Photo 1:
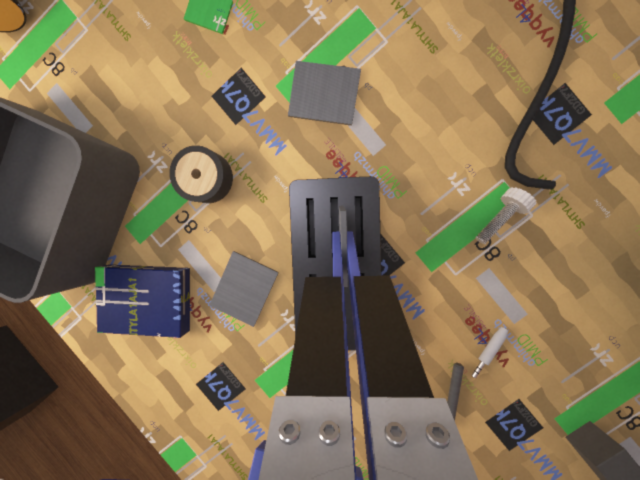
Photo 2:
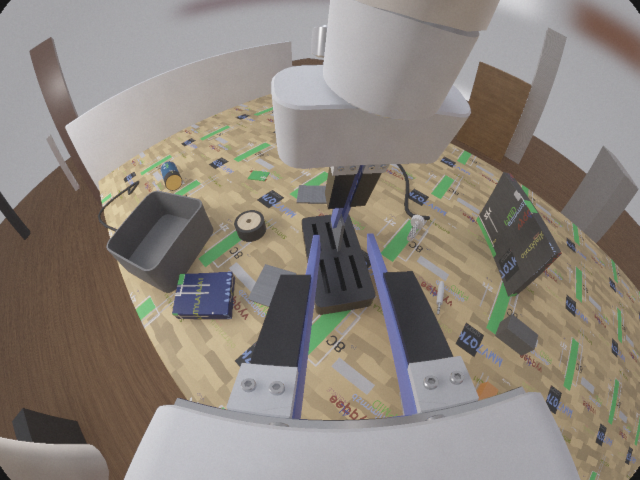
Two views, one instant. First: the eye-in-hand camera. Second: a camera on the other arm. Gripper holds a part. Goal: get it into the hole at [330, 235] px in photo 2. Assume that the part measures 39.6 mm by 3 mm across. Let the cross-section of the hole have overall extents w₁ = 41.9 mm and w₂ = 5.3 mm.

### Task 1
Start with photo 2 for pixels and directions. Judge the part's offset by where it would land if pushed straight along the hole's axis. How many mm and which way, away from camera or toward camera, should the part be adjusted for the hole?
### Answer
4 mm away from the camera.
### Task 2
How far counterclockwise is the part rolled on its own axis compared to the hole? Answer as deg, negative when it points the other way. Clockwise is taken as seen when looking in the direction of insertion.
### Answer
0
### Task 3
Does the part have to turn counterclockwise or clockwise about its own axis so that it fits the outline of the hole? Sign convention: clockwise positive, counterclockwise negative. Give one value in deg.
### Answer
0
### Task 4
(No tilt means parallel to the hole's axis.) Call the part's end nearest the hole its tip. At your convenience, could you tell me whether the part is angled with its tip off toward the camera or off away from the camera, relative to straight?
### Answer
Away
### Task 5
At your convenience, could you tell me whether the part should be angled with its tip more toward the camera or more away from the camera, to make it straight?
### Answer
Toward
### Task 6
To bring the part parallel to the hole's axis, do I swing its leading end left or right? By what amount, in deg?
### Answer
Right, 2 degrees
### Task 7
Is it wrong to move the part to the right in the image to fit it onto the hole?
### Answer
Yes
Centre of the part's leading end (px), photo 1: (341, 234)
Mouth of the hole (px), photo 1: (334, 227)
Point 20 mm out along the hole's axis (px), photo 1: (334, 228)
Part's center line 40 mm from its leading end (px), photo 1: (343, 246)
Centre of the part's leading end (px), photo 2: (335, 236)
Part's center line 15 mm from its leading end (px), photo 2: (336, 229)
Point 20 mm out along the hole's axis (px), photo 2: (331, 223)
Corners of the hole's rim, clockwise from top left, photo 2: (324, 222), (329, 222), (336, 248), (331, 249)
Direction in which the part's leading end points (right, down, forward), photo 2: [-0.03, 0.54, 0.84]
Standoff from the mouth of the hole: 2 mm
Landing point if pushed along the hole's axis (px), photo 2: (335, 238)
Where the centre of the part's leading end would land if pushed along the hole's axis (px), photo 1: (341, 234)
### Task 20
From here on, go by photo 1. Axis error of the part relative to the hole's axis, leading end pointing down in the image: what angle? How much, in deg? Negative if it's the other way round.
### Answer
-6
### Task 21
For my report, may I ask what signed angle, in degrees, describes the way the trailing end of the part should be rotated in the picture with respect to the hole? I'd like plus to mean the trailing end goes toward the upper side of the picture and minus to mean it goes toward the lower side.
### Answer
+6°
